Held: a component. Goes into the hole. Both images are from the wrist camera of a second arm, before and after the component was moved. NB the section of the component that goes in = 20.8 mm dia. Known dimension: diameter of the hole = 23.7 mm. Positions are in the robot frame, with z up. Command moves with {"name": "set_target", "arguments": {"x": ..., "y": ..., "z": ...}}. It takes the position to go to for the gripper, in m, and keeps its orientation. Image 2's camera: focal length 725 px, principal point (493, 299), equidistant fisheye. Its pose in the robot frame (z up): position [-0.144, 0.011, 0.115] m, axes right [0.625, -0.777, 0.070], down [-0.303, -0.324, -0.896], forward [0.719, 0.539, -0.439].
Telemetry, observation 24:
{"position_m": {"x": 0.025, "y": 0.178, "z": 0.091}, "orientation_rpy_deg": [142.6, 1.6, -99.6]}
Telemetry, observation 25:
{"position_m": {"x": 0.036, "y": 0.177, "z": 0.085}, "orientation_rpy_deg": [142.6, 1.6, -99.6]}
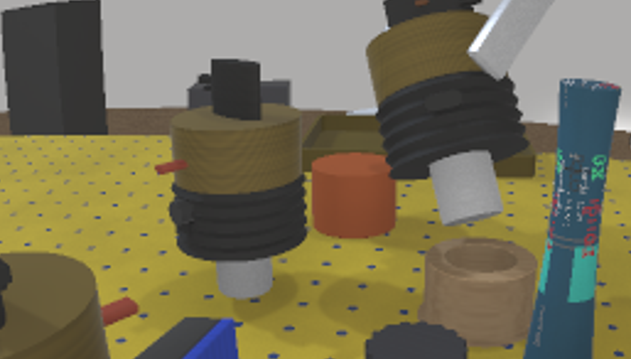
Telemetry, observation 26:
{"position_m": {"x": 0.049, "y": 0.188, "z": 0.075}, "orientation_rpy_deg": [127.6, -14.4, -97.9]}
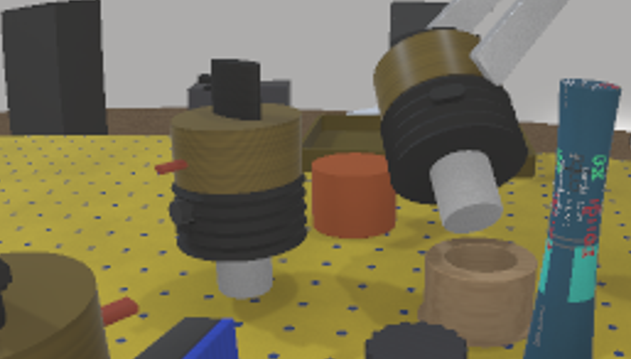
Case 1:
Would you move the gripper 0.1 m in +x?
{"name": "set_target", "arguments": {"x": 0.149, "y": 0.188, "z": 0.075}}

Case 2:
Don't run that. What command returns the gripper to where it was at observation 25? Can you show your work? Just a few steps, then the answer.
Now at {"x": 0.049, "y": 0.188, "z": 0.075}
Move by {"x": -0.013, "y": -0.011, "z": 0.010}
x: 0.049 - 0.013 = 0.036
y: 0.188 - 0.011 = 0.177
z: 0.075 + 0.010 = 0.085
=> {"name": "set_target", "arguments": {"x": 0.036, "y": 0.177, "z": 0.085}}
